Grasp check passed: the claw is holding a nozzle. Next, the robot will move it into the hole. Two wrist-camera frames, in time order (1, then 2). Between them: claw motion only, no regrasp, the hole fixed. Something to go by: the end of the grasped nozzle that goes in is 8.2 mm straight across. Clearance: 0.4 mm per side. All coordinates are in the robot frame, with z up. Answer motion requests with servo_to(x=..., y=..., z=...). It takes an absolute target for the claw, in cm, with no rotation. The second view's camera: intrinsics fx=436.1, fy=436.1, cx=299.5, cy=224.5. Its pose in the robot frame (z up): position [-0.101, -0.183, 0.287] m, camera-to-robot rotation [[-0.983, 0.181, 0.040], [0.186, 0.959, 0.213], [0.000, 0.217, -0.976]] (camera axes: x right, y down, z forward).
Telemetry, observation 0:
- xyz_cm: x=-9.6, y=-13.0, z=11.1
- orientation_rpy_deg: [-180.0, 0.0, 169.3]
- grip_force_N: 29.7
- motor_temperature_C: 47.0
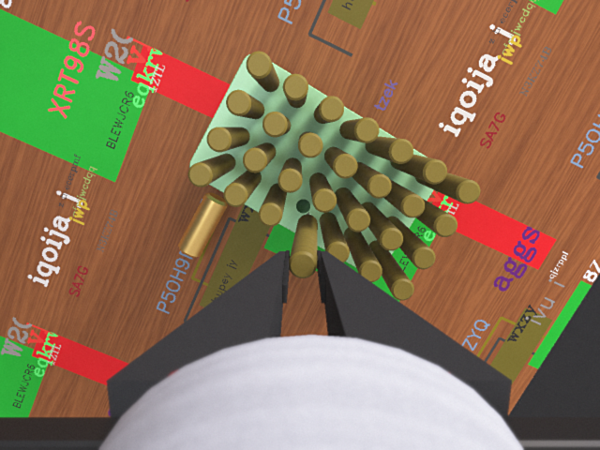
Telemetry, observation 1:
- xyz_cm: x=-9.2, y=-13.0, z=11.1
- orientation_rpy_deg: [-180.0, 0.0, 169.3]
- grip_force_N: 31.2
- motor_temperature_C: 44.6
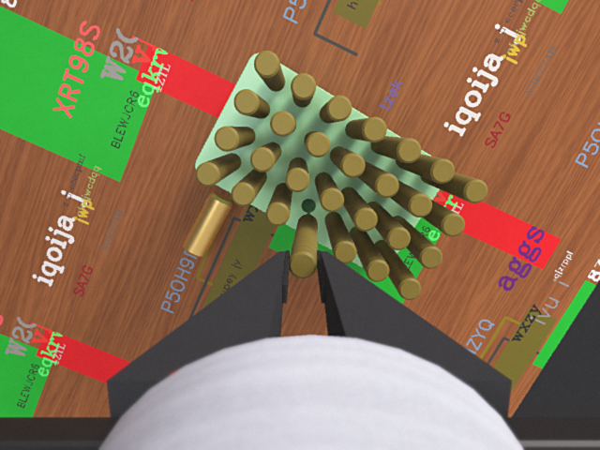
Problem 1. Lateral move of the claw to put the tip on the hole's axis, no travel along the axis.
servo_to(x=-9.3, y=-13.4, z=11.1)
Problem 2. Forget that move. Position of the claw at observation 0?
x=-9.6, y=-13.0, z=11.1
